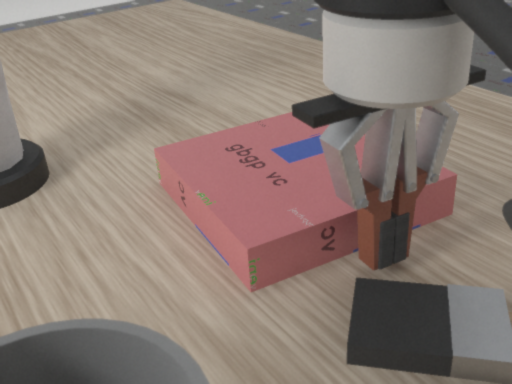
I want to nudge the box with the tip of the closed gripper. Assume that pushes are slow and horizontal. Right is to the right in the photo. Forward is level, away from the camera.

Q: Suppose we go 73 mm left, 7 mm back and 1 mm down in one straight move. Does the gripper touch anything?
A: Yes.
